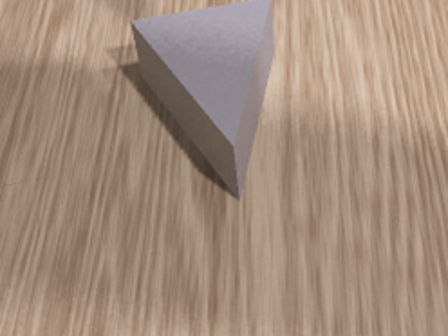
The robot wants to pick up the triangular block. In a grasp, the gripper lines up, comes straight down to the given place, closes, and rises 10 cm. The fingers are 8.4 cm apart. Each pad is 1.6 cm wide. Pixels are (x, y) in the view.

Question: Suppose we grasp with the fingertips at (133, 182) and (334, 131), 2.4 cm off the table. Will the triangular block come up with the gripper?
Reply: Yes.
